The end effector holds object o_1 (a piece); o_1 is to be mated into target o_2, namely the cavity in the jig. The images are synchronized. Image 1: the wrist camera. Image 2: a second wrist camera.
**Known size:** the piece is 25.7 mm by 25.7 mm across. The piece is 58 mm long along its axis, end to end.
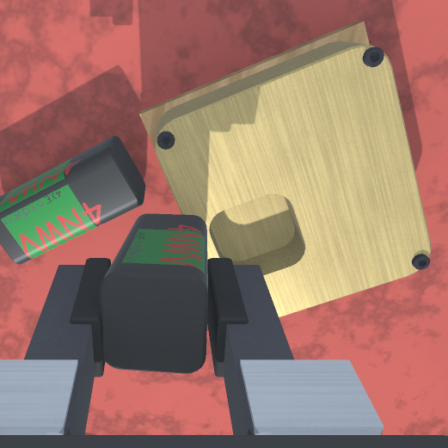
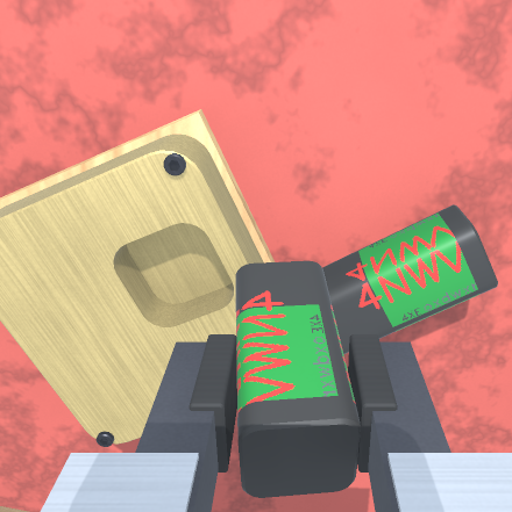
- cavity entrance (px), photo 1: (257, 239)
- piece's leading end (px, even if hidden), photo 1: (170, 248)
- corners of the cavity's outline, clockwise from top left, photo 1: (202, 218), (286, 187), (310, 259), (231, 286)
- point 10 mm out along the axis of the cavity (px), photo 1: (262, 251)
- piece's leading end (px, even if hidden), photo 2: (279, 295)
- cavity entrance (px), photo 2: (174, 277)
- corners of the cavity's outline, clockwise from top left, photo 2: (103, 253), (197, 215), (242, 301), (154, 334)
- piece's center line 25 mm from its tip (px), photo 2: (287, 354)
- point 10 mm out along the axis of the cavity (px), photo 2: (168, 293)
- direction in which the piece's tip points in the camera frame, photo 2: [-0.10, -0.58, 0.81]
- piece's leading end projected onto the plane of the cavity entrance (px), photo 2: (280, 280)
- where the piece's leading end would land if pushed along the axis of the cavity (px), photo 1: (170, 236)
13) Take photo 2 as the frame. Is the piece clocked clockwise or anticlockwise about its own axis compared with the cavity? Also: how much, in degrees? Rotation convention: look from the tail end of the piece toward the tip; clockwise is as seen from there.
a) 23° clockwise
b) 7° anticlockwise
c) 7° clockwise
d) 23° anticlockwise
a
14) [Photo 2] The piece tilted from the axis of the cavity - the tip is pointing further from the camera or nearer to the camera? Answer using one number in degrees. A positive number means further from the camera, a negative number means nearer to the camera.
-8
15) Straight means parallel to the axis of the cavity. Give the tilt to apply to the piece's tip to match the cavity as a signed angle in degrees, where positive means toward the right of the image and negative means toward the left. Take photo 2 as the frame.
+7°
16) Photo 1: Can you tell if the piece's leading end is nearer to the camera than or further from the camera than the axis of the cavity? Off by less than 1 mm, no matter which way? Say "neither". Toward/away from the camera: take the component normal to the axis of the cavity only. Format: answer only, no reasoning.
nearer
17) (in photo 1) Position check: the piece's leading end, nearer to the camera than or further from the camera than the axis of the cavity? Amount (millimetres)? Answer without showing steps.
nearer, 8.6 mm
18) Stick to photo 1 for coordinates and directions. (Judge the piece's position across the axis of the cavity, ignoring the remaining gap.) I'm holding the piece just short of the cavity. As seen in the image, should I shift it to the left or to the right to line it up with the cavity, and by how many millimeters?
To the right, 32.0 mm
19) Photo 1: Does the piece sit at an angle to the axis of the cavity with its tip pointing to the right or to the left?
right
